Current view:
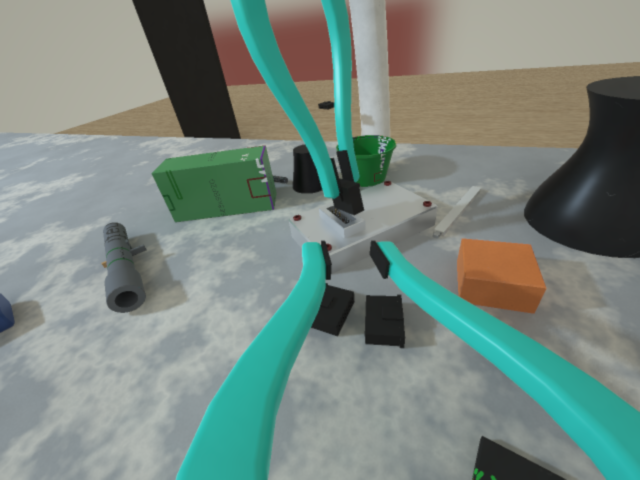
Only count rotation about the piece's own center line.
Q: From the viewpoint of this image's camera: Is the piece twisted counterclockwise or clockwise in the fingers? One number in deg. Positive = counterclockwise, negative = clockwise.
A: -25
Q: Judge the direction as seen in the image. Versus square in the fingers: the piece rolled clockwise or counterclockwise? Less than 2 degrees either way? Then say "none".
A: clockwise
